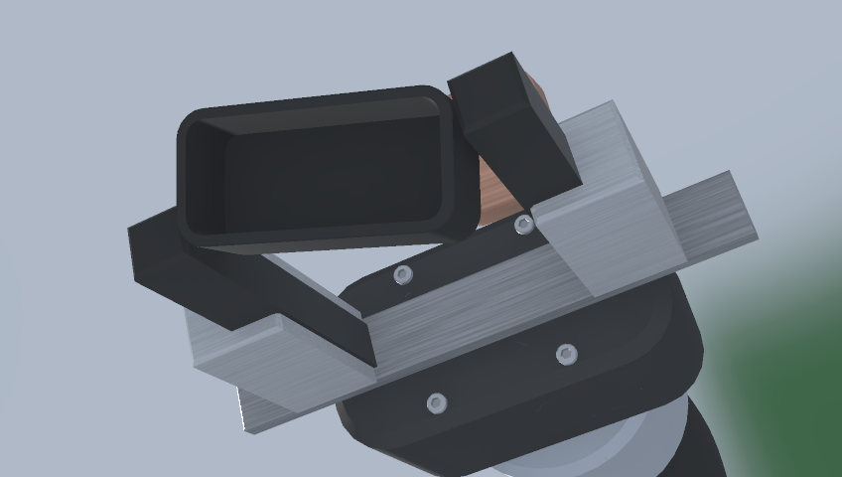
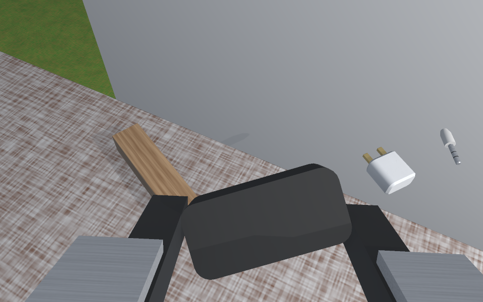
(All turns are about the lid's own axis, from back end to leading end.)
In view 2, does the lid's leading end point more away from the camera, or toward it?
away
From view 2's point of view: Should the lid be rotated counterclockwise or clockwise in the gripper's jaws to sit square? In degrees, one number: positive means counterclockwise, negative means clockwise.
-18.8
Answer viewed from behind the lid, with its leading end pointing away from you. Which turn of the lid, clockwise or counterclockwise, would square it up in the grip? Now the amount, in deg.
18.8 degrees clockwise
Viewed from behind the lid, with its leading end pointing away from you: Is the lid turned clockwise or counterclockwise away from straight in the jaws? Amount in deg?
18.8 degrees counterclockwise
